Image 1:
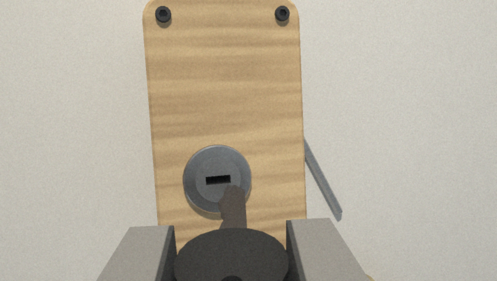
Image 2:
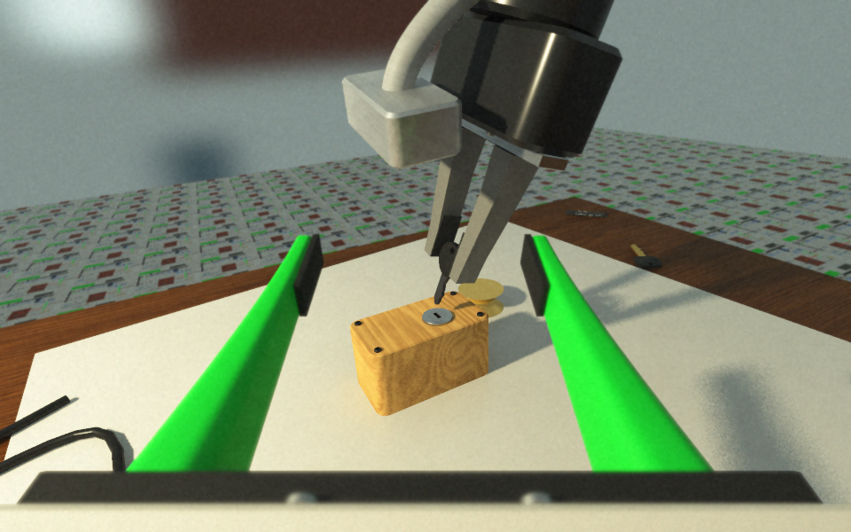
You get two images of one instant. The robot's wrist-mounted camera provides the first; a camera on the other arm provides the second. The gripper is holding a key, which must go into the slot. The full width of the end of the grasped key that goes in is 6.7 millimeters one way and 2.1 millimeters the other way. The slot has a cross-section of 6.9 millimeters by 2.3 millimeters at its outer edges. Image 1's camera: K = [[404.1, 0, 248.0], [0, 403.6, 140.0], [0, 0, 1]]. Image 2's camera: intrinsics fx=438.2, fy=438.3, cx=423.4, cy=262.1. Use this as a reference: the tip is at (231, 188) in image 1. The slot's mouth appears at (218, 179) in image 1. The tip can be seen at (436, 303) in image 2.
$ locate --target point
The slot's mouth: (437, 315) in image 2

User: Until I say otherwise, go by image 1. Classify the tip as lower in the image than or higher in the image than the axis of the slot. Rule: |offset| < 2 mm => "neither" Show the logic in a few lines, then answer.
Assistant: Tip at (231, 188), slot at (218, 179)
Gap along the axis ≈ 6.8 mm
Pushed straight in, it lands at (227, 183)
Its miss has a component of 4.3 px down in the image
Scale that way ≈ 3.55 px/mm
Offset = 4.3 / 3.55 = 1.2 mm
Answer: neither

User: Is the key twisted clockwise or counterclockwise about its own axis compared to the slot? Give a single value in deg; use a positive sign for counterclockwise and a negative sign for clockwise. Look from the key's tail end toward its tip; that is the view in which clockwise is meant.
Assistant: 1

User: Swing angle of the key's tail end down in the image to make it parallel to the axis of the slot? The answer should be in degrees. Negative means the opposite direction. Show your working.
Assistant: Tip at (231, 188)
30 mm back along its center line: (231, 262)
If it were straight, that would be at (259, 220)
The difference has a component of 42.1 px down in the image
At about 5.08 px/mm, that's 42.1 / 5.08 = 8.3 mm
Its tail end leans asin(8.3 / 30) = 16° that way, so its tip points up in the image
Answer: -16

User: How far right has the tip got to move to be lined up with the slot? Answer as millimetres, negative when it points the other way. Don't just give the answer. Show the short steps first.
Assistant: Tip at (231, 188), slot at (218, 179)
Gap along the axis ≈ 6.8 mm
Pushed straight in, it lands at (227, 183)
Its miss has a component of 9.3 px right
Scale that way ≈ 3.57 px/mm
Offset = 9.3 / 3.57 = 2.6 mm
Answer: -2.6

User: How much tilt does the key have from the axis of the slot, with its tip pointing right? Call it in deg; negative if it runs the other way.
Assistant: 10

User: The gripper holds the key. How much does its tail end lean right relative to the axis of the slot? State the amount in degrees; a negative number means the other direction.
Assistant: -10
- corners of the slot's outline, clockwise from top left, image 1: (205, 176), (230, 174), (230, 182), (206, 185)
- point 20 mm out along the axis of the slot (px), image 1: (230, 195)
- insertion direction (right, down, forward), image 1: [-0.21, -0.09, 0.97]
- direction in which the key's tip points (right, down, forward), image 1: [-0.04, -0.36, 0.93]
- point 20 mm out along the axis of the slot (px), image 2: (435, 287)
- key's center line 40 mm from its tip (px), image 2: (455, 247)
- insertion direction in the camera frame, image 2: [0.06, 0.91, 0.41]
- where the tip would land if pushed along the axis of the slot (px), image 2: (437, 313)

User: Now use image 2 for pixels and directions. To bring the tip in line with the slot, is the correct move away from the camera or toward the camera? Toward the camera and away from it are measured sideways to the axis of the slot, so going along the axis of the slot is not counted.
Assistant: toward

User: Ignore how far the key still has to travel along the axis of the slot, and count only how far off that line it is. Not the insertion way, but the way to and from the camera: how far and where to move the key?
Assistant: 2.9 mm closer to the camera
